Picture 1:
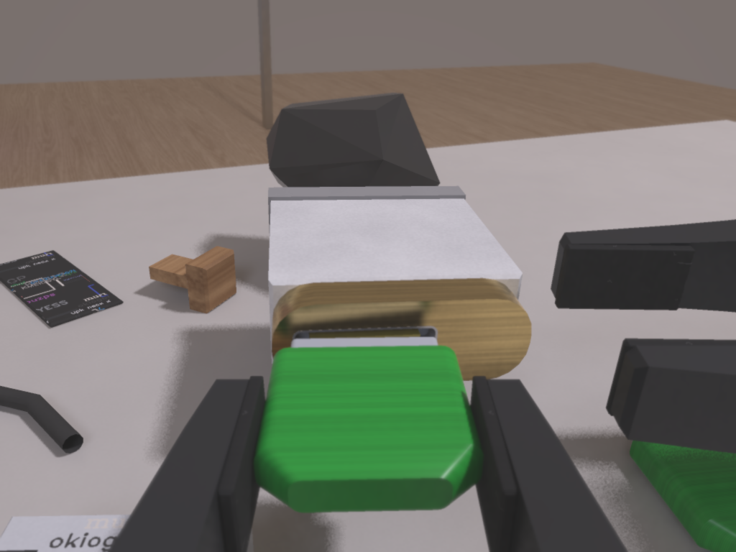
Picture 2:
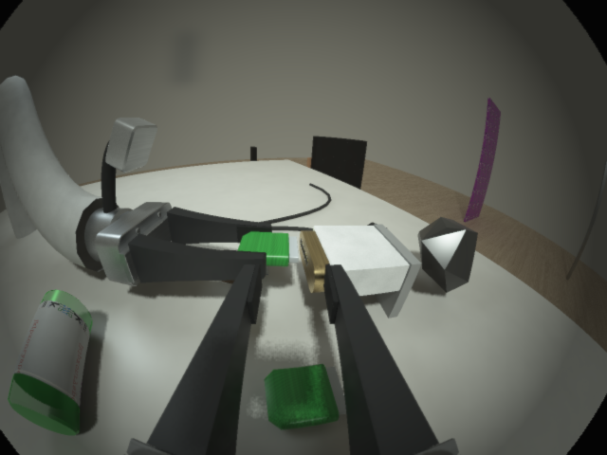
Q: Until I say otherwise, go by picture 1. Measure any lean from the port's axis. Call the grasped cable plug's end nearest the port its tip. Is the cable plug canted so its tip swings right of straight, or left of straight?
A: Right
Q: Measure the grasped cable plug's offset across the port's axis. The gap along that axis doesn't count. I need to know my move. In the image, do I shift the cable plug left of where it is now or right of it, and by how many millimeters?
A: Right of it, 0.7 mm
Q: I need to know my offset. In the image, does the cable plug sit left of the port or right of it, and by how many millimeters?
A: Left of it, 0.7 mm
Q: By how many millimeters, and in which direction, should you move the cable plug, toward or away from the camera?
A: 1.4 mm away from the camera
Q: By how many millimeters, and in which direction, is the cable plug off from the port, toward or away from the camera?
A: 1.4 mm toward the camera
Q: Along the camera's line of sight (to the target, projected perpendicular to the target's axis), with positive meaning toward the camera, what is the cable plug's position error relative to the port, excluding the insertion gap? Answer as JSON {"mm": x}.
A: {"mm": 1.4}
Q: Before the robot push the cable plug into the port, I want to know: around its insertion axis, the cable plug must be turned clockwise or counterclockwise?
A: Clockwise
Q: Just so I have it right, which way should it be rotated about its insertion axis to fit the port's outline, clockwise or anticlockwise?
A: Clockwise
